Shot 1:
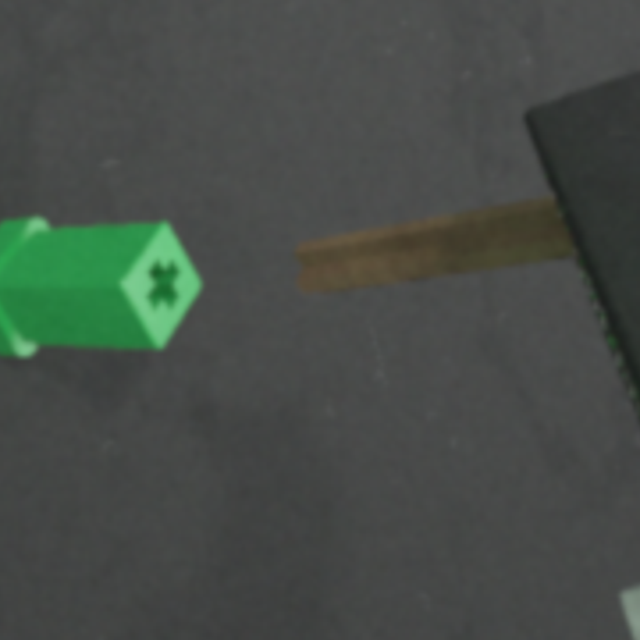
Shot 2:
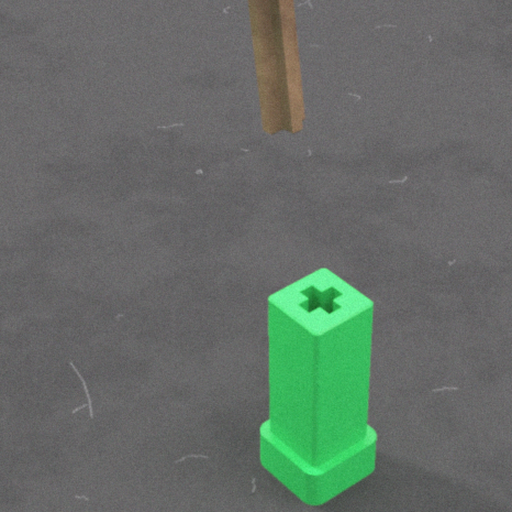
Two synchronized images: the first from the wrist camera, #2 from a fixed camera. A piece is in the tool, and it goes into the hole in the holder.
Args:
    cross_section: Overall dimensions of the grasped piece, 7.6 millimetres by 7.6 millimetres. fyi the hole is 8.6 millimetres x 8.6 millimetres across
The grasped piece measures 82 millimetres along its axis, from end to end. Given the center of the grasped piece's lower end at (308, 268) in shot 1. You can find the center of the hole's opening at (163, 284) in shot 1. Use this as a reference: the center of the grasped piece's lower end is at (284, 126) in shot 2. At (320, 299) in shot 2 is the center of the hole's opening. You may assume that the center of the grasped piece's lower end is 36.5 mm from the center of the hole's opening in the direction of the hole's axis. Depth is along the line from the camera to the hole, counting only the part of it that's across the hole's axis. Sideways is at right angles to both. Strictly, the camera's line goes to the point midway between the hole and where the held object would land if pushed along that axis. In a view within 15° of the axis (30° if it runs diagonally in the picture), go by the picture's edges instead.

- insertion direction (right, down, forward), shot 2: [0.02, 0.76, 0.65]
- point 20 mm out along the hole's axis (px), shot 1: (252, 284)

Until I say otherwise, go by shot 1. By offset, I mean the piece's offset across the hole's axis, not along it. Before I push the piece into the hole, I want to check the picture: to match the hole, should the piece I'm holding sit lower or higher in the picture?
lower

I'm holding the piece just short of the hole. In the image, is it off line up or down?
up
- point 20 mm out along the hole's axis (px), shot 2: (322, 213)

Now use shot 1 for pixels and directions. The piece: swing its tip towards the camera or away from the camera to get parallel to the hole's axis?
towards

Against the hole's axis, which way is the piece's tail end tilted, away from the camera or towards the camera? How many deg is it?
towards, 5.9°

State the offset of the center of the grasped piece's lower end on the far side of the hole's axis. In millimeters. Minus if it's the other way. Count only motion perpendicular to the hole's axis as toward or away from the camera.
-7.0
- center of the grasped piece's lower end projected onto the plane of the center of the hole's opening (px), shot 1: (135, 271)
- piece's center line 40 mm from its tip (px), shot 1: (536, 230)
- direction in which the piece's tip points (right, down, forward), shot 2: [0.12, 0.82, 0.56]
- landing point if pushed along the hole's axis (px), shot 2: (284, 290)

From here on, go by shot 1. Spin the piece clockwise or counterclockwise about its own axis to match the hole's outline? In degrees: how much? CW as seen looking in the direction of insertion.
counterclockwise, 1.2°

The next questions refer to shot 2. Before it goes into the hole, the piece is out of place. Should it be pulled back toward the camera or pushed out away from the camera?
Pulled back
